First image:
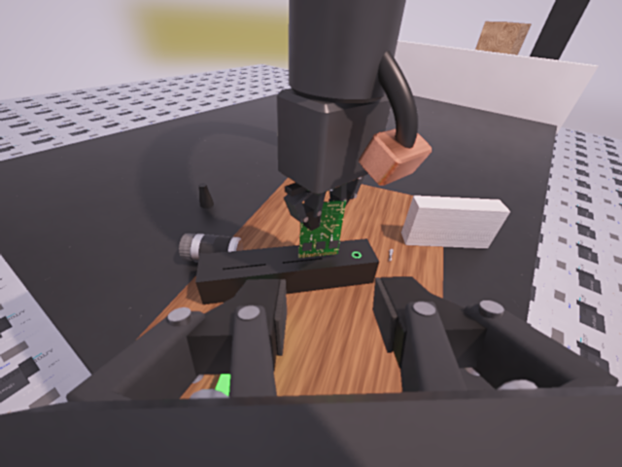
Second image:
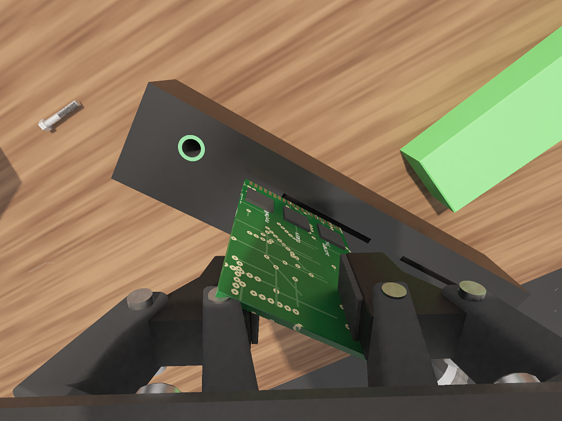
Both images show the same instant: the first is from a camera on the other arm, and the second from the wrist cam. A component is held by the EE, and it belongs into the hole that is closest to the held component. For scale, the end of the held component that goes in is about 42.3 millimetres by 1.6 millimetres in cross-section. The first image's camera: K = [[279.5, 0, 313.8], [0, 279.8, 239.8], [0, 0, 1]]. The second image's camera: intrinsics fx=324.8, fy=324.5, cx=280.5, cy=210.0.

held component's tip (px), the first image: (318, 255)
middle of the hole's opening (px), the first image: (302, 260)
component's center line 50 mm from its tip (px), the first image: (322, 216)
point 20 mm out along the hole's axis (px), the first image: (303, 246)
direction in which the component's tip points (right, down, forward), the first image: [-0.06, 0.77, 0.64]
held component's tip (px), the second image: (293, 205)
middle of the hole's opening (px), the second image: (327, 219)
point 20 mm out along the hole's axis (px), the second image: (336, 243)
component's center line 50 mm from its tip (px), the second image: (306, 285)
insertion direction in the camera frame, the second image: [-0.04, -0.40, 0.92]
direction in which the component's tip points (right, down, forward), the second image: [-0.02, -0.40, 0.92]
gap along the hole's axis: 5.5 mm
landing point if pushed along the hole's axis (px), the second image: (292, 200)
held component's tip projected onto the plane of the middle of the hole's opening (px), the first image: (318, 259)
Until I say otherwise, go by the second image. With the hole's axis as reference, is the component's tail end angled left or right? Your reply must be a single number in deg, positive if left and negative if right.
1
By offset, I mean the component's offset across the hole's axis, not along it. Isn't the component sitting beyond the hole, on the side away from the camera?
No
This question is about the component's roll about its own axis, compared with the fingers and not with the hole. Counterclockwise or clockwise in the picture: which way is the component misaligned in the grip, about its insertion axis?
clockwise
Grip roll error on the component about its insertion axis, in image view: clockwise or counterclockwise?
clockwise
